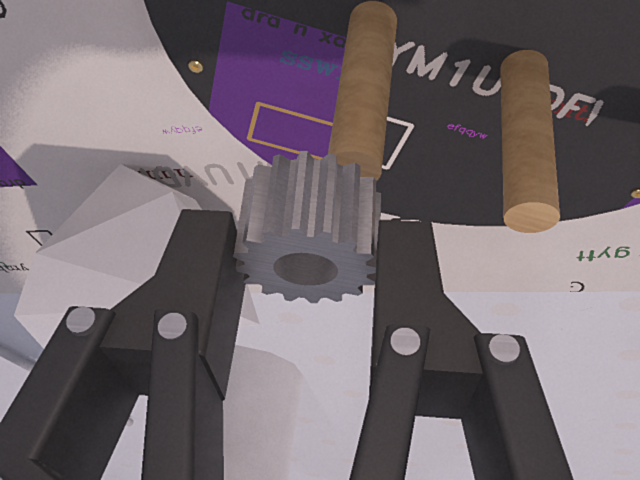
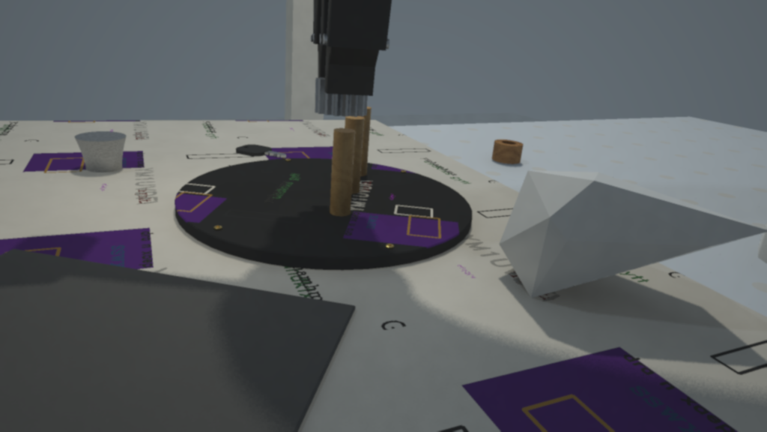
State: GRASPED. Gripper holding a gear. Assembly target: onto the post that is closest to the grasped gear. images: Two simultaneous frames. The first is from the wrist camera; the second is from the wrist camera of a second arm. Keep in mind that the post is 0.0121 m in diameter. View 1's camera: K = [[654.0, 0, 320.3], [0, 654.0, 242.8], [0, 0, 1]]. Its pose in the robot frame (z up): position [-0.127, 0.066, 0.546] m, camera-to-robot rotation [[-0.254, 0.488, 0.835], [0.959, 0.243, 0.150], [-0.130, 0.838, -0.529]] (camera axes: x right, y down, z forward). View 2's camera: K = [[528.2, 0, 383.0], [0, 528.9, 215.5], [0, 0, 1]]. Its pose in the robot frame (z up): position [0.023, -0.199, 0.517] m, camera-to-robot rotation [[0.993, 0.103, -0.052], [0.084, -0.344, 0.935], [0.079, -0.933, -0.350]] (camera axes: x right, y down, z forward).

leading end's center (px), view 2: (340, 113)
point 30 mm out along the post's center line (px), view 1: (337, 291)
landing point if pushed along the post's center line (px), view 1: (319, 156)
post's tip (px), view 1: (353, 169)
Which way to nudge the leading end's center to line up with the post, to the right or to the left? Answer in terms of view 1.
right
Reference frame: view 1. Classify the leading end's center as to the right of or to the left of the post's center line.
left
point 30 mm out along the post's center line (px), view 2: (347, 74)
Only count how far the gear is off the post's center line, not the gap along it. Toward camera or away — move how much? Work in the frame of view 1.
2.8 mm away from the camera.
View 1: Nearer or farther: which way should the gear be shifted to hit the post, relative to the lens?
Farther
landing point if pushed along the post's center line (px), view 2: (339, 132)
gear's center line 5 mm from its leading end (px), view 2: (341, 103)
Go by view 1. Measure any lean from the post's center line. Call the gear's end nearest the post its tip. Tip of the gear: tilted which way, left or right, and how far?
4° to the left
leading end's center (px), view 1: (312, 195)
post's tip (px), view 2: (344, 130)
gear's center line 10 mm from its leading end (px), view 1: (308, 236)
